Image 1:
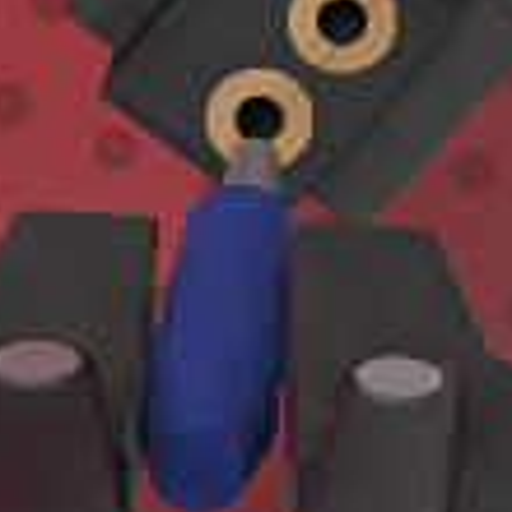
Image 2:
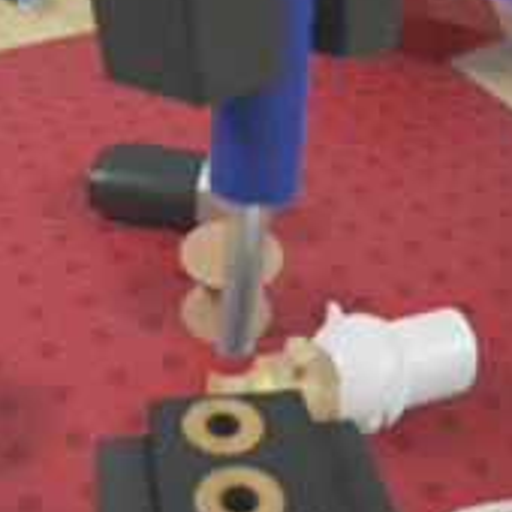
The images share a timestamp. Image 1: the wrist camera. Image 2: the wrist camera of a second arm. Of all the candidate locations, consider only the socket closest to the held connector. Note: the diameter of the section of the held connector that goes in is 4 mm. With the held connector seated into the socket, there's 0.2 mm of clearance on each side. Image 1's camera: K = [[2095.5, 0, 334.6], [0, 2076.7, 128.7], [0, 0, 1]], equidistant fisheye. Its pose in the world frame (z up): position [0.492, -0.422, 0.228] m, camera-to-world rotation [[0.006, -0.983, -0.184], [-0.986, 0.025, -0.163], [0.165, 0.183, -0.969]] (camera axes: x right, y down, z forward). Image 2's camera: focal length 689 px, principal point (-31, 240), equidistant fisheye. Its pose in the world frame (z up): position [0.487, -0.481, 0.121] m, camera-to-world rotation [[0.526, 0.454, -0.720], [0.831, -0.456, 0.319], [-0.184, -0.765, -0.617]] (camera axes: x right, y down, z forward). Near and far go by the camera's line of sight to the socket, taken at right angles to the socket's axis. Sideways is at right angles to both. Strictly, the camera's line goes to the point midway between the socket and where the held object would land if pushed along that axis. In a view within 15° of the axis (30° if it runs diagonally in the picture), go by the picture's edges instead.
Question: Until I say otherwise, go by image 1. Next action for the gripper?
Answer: It's lined up and straight, so slide it straight in.
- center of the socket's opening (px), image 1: (259, 119)
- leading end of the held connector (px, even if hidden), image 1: (254, 159)
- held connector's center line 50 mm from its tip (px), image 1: (204, 432)
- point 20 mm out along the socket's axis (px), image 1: (252, 201)
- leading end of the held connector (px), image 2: (233, 350)
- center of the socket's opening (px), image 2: (223, 425)
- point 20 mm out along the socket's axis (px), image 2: (240, 269)
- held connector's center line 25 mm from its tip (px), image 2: (257, 112)
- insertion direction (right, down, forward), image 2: [0.12, 0.88, 0.46]
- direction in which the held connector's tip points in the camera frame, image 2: [0.09, 0.88, 0.46]
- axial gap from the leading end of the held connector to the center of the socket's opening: 10.4 mm
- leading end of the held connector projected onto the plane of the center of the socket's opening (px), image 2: (223, 424)
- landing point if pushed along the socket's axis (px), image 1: (258, 119)
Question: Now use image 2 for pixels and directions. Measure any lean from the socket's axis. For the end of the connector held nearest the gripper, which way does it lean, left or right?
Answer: right
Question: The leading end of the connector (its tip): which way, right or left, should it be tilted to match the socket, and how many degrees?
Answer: Right, 2°
